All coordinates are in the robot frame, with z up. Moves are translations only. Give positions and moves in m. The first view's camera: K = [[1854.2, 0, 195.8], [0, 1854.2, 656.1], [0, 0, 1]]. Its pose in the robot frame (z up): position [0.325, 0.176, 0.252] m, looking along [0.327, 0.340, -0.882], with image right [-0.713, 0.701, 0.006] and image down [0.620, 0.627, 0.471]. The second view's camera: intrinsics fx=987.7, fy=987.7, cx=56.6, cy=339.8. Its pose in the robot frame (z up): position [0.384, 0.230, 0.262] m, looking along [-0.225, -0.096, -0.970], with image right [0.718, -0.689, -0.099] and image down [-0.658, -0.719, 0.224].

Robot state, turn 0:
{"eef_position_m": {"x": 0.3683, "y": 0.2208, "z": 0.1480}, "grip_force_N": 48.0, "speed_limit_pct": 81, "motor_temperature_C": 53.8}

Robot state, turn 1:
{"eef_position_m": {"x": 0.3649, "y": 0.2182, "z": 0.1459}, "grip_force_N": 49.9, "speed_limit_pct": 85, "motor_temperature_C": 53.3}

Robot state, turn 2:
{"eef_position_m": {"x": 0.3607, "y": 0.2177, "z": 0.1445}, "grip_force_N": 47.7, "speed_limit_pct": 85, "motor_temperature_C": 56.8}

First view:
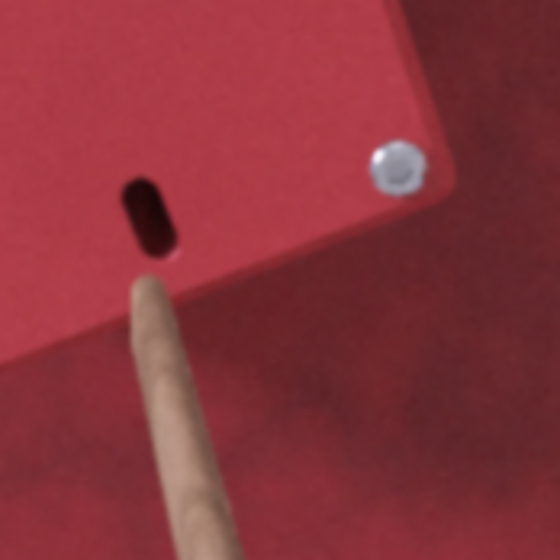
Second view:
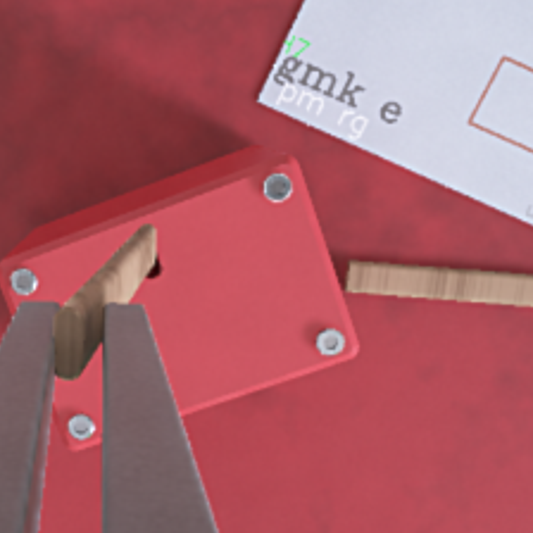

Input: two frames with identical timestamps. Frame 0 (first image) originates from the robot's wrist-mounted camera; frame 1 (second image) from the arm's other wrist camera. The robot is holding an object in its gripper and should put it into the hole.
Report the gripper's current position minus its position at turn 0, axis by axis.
{"x": -0.0076, "y": -0.0031, "z": -0.0035}
